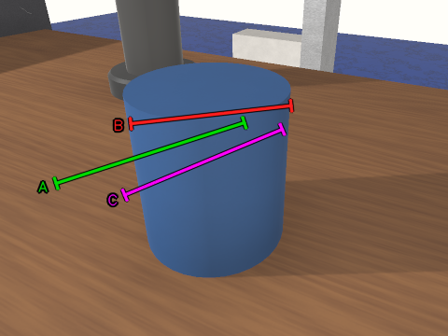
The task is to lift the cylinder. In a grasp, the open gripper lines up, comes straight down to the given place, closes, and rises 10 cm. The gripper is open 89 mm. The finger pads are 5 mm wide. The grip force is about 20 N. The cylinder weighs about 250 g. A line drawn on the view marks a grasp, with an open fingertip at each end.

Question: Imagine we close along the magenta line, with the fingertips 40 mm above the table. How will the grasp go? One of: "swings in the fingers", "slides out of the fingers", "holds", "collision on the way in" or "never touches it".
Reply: holds
